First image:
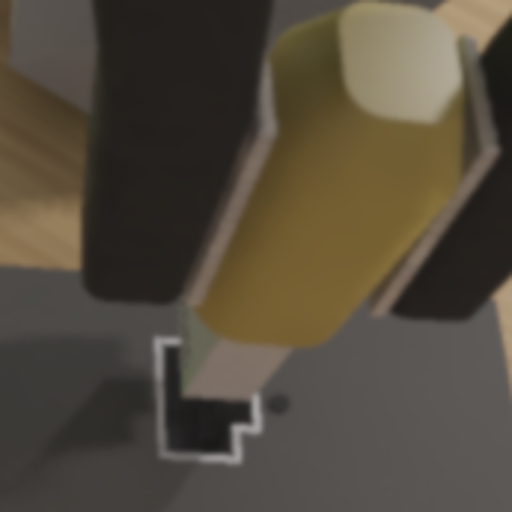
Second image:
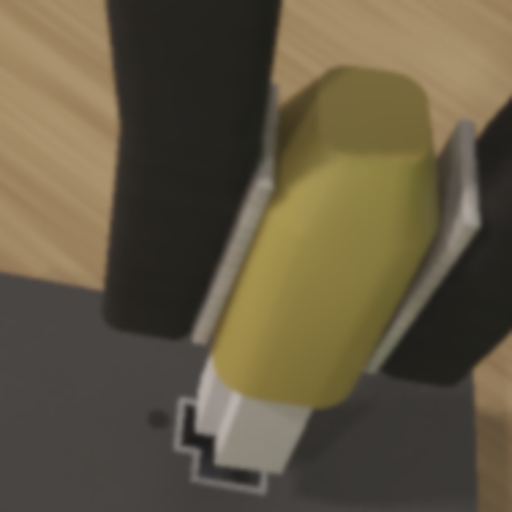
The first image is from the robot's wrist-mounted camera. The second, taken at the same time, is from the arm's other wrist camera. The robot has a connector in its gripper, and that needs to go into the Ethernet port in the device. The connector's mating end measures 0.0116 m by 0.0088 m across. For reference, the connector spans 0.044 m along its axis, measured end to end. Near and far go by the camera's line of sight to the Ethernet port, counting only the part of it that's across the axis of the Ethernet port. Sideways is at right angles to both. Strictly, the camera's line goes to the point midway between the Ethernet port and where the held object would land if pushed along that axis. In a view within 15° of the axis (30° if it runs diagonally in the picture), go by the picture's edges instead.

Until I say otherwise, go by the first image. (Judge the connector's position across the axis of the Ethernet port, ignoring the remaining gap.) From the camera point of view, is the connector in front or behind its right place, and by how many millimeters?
Behind, 2 mm

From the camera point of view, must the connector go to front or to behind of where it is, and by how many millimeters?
To front, 2 mm

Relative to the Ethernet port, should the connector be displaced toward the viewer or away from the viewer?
Toward the viewer

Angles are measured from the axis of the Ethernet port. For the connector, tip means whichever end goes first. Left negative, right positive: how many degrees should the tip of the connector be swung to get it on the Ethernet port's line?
4°

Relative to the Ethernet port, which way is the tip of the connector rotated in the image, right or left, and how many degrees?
Left, 4 degrees

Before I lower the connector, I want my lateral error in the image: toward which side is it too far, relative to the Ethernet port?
The left.

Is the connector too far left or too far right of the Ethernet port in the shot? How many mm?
Left, 1 mm

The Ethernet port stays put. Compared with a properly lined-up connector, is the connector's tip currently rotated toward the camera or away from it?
The tip is rotated 2° away from the camera.
